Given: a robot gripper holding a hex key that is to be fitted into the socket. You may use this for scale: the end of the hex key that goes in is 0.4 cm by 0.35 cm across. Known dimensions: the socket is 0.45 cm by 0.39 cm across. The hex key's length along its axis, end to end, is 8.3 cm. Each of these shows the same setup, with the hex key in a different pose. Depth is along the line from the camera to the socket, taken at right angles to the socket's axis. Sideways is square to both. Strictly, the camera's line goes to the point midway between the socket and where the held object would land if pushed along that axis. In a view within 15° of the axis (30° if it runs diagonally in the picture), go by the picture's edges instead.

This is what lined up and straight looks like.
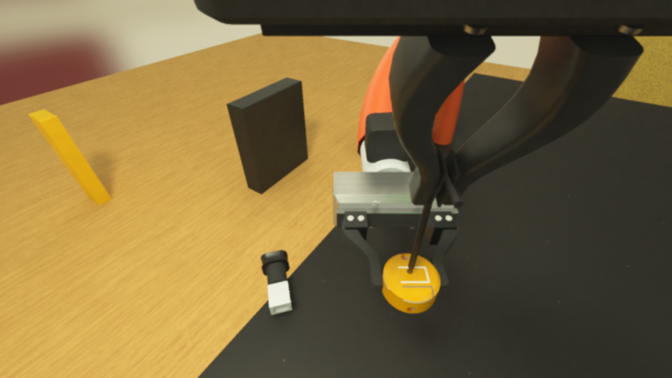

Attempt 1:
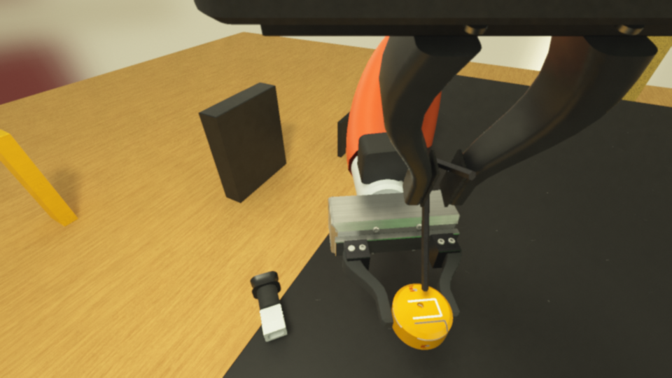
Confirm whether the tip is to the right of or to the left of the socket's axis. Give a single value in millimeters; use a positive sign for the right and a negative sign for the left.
0

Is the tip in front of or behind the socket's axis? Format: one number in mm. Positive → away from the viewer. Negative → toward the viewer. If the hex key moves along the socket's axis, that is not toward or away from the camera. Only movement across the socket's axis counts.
1

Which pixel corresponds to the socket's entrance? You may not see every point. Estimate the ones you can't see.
(420, 305)

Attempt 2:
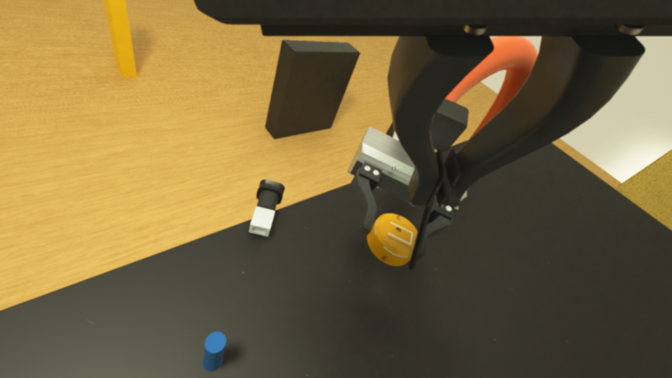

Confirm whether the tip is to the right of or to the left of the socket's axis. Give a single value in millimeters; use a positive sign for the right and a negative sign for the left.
23

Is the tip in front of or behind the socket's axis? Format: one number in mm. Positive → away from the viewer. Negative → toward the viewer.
-21

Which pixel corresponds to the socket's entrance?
(398, 229)

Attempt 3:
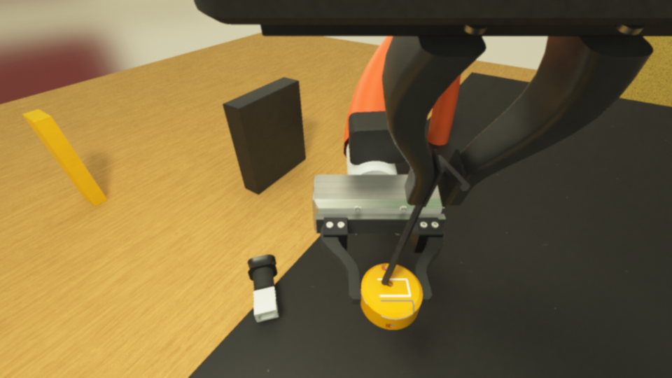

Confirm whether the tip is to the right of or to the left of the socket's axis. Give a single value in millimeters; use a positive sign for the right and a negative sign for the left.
-3

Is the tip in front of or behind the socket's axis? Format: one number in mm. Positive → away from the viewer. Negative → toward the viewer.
-1

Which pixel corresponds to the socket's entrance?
(389, 284)

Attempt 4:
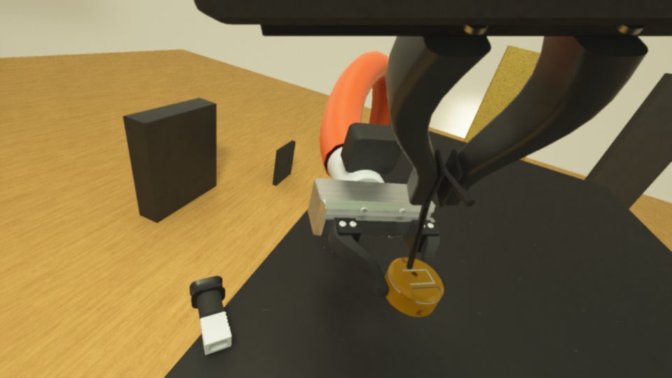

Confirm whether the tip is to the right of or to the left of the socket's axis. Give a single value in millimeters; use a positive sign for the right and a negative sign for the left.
-5

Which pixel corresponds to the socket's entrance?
(414, 273)
